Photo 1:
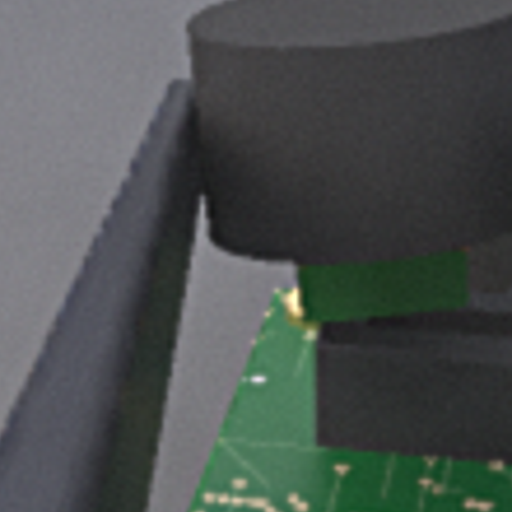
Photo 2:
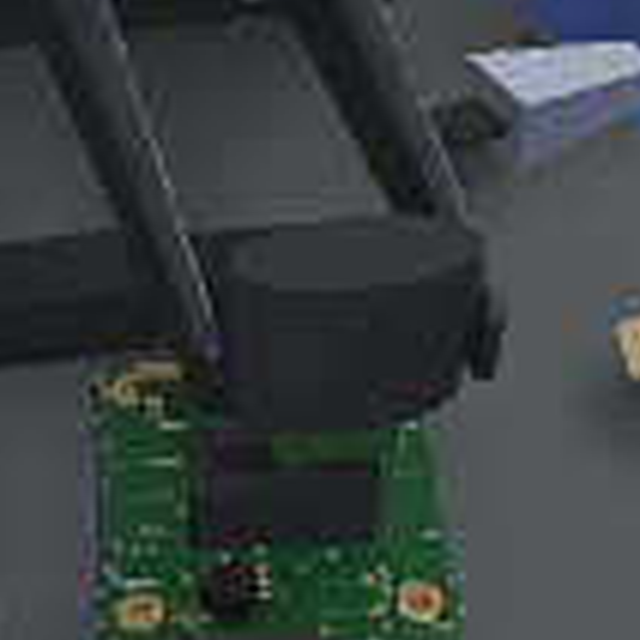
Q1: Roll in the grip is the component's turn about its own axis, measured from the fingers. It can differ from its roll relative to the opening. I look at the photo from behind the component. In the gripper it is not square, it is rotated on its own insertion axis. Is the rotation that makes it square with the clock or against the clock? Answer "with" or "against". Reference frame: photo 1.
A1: with

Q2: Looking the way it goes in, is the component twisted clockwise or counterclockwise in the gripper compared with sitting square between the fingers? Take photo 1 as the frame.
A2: It's twisted counterclockwise in the gripper.

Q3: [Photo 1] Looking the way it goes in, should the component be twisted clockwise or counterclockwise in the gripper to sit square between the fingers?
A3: It should be twisted clockwise in the gripper.

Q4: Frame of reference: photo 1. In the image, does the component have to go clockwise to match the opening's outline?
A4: Yes.

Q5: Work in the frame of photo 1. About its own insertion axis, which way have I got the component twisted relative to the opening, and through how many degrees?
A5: Counterclockwise, through 13 degrees.

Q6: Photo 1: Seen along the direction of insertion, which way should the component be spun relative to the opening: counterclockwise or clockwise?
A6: It should be spun clockwise.

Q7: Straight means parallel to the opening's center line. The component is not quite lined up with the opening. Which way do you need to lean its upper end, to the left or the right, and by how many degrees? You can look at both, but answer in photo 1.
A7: To the right, 4°

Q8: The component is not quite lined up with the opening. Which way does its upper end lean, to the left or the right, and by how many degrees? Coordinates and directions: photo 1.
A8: To the left, 4°

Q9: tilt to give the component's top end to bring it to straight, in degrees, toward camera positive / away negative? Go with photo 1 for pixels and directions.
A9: -5°

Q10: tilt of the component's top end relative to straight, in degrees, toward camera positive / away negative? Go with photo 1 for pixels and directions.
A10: +5°

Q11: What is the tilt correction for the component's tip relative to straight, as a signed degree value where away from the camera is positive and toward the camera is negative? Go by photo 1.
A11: -5°

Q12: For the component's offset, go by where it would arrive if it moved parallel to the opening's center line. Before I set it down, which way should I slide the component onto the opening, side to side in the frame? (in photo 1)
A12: Right
